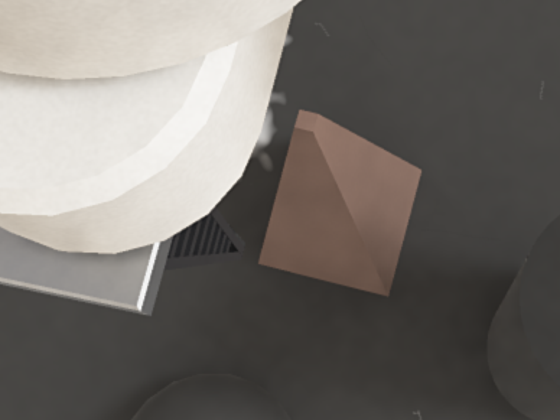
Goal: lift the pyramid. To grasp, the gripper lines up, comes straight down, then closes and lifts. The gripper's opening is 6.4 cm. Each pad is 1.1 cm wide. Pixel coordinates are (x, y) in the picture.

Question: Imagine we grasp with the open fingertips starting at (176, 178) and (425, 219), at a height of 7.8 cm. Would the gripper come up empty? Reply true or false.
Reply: true
